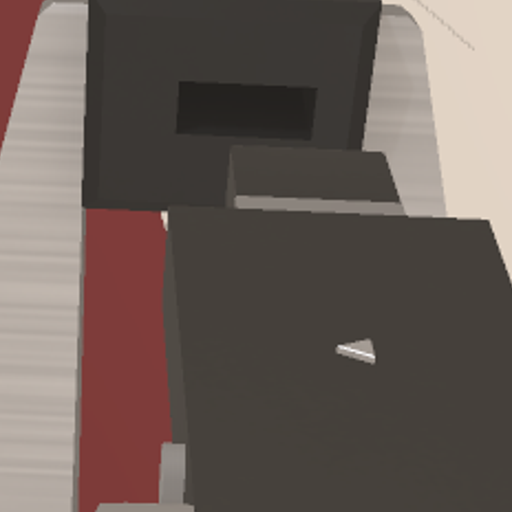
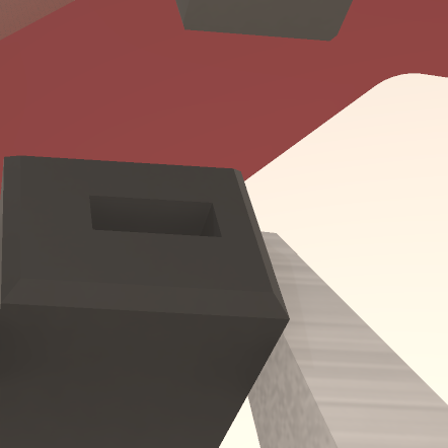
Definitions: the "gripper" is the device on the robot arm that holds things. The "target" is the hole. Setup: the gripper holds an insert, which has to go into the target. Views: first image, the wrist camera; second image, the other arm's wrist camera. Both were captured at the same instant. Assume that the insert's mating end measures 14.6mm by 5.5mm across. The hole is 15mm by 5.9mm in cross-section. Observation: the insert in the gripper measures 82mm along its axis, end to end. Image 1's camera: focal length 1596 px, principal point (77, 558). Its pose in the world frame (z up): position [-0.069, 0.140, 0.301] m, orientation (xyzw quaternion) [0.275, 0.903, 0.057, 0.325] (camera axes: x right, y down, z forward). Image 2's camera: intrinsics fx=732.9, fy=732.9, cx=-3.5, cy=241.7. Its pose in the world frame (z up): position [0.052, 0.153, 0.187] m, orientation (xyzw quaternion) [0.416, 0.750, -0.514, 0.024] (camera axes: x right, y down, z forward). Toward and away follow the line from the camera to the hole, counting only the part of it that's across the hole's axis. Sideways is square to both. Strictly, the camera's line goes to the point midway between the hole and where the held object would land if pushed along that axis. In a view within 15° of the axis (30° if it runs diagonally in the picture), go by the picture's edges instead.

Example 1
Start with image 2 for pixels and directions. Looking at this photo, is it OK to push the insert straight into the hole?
No. Move the insert 0.0035 m to the left and 0.0036 m toward the viewer. Then push it straight in.
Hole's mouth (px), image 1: (245, 111)
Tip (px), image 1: (303, 174)
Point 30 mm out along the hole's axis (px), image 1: (256, 217)
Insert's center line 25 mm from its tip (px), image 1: (327, 284)
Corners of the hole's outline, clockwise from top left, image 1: (179, 81), (317, 87), (311, 140), (175, 133)
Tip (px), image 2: (251, 21)
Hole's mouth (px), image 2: (154, 215)
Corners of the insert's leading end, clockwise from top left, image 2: (176, 2), (314, 13), (329, 41), (184, 29)
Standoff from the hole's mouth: 0.0241 m
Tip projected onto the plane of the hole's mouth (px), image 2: (189, 205)
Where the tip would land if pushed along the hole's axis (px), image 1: (289, 93)
